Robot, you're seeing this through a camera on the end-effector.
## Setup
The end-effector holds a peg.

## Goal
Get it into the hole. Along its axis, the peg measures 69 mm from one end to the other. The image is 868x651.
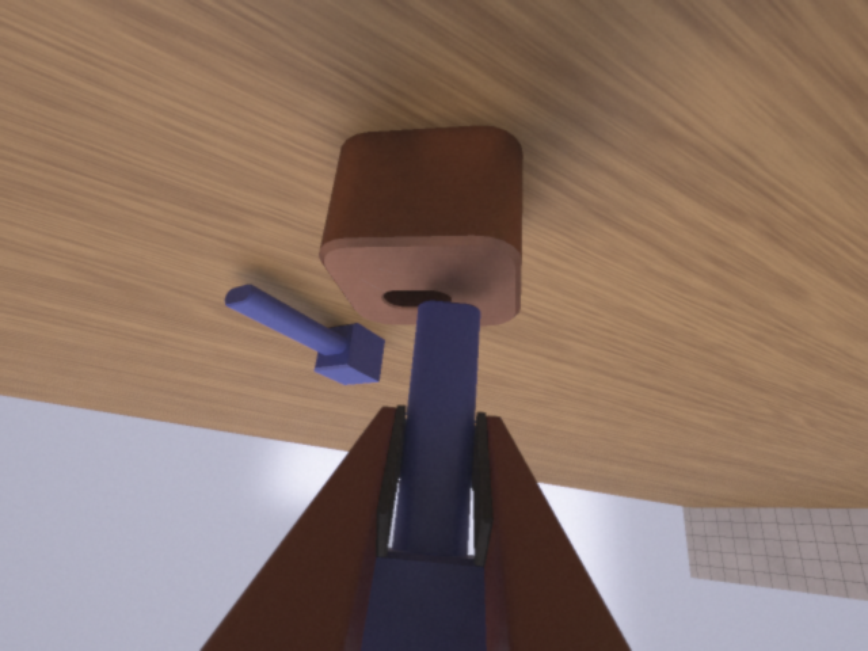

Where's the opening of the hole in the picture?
(417, 300)
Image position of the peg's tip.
(449, 308)
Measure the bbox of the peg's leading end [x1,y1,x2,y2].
[421, 300, 477, 314]
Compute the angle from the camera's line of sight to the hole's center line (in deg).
64 deg
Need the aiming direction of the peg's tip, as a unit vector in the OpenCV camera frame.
[0.09, -0.91, 0.40]
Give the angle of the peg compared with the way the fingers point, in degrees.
39 deg
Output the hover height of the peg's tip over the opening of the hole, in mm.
2.6 mm
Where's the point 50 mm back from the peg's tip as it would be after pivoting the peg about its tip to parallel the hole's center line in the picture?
(428, 570)
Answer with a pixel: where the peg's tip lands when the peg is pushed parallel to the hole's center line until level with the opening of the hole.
(450, 297)
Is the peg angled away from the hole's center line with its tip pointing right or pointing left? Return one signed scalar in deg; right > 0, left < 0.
0
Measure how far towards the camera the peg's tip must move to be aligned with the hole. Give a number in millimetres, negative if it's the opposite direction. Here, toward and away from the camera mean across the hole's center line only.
-3.2
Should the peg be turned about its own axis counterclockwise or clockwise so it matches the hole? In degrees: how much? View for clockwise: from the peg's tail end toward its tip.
Counterclockwise, 10 deg
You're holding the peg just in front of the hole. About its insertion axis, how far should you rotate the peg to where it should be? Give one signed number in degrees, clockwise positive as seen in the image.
-10°
